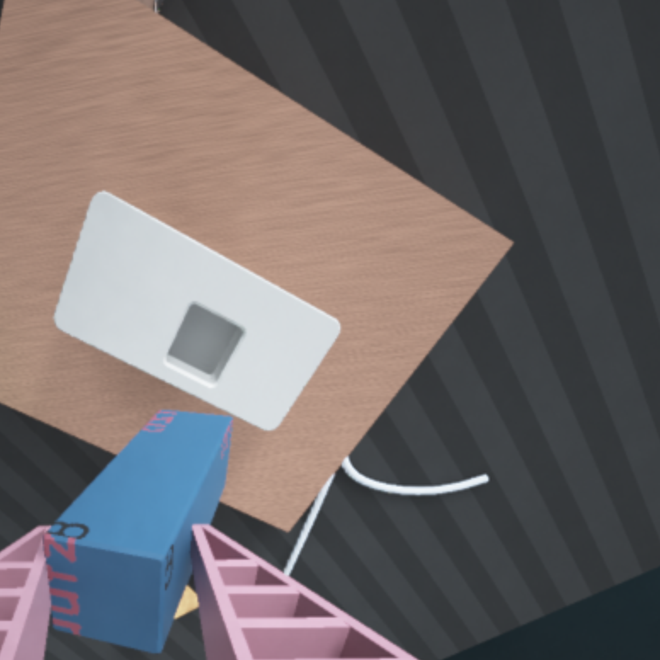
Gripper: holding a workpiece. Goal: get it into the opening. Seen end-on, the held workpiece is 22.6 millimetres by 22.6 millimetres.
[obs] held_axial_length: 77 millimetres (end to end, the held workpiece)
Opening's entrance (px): (203, 346)
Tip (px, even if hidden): (192, 448)
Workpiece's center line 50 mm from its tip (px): (145, 526)
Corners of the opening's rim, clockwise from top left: (191, 302), (245, 330), (214, 387), (163, 361)
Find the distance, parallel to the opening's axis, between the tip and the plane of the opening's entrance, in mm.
Unclear when looking along the axis: about 63 to 86 mm. A side view would help.
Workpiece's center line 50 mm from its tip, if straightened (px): (202, 535)
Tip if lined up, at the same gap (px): (221, 400)
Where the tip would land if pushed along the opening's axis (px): (184, 382)
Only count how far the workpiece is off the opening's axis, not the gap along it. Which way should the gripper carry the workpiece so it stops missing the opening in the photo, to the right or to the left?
It should carry it to the right.
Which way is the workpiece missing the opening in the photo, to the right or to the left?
It's missing it to the left.
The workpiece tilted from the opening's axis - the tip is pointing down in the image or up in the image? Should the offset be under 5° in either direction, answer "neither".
neither
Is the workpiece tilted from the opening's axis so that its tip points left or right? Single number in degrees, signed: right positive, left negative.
14.8
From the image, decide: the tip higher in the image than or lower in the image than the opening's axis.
Lower
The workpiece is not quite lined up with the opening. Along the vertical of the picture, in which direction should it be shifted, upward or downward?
Upward
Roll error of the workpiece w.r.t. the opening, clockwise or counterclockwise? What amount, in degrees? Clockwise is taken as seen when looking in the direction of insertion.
Counterclockwise, 24.5°
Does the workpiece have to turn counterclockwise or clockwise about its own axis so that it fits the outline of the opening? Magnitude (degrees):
Clockwise, 24.5°
